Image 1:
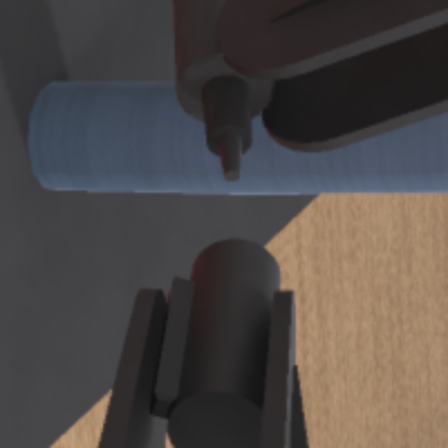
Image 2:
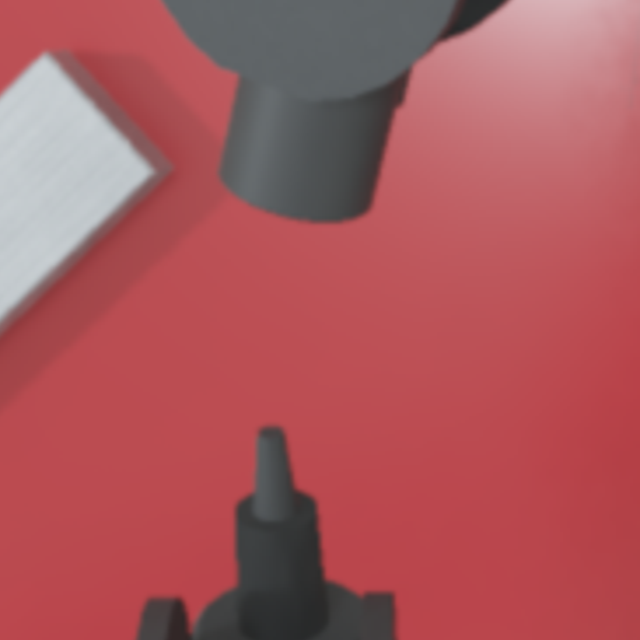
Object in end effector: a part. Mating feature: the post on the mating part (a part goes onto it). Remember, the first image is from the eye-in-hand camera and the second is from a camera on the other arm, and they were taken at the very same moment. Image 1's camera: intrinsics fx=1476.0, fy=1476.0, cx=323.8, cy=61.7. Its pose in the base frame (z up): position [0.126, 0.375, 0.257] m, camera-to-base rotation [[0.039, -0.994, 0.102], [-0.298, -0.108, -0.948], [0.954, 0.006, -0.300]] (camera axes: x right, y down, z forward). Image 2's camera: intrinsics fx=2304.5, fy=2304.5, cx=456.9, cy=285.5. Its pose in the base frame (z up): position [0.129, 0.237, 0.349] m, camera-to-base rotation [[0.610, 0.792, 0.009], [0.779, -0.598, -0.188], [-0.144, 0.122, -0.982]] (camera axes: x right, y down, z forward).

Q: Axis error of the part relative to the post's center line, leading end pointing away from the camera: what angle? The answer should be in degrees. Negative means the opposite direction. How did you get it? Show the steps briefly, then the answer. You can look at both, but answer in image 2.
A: If it were straight, the part would be seen about 67° from end-on
It's seen about 68° from end-on
Its back end leans 68 - 67 = 1° away from the camera, so its leading end points toward the camera
Answer: -1

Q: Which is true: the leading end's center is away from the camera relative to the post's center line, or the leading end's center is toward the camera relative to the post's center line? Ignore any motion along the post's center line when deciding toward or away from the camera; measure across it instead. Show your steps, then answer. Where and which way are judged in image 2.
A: Image 2: leading end at (294, 190), post at (270, 431)
Image 1: leading end at (236, 274), post at (232, 176)
Let g be the gap along the axis, d the offset away from image 2's camera, and s the offset to the right in image 2
s ≈ 2.8 mm
In image 2 it looks 16.7 mm out along the axis: 0.87 g + 0.49 d = 16.7
In image 1 it looks -0.3 mm across the axis (right is positive): -0.91 d - 0.43 s = -0.3
Solving: g = 19.8 mm, d = -1.0 mm
Answer: toward

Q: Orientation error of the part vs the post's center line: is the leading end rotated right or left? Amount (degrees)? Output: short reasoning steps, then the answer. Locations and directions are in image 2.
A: Leading end at (294, 190)
10 mm back along its center line: (325, 58)
If it were straight, that would be at (286, 56)
The difference has a component of 38.0 px right
At about 14.66 px/mm, that's 38.0 / 14.66 = 2.6 mm
Its back end leans asin(2.6 / 10) = 15° that way, so its leading end points left
Answer: left, 15°

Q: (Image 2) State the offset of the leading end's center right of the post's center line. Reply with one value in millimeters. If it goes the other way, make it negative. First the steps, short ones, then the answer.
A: Leading end at (294, 190), post at (270, 431)
Gap along the axis ≈ 19.7 mm
Pushed straight on, it lands at (309, 435)
Its miss has a component of 38.1 px right
Scale that way ≈ 13.55 px/mm
Offset = 38.1 / 13.55 = 2.8 mm
Answer: 2.8

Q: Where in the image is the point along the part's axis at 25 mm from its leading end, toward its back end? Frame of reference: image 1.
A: (220, 411)

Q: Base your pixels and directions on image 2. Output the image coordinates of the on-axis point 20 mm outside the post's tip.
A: (254, 183)

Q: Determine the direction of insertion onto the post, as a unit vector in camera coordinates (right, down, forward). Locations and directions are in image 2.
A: [0.02, 0.90, 0.44]

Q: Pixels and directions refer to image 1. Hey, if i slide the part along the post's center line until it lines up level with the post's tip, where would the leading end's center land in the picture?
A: (228, 161)
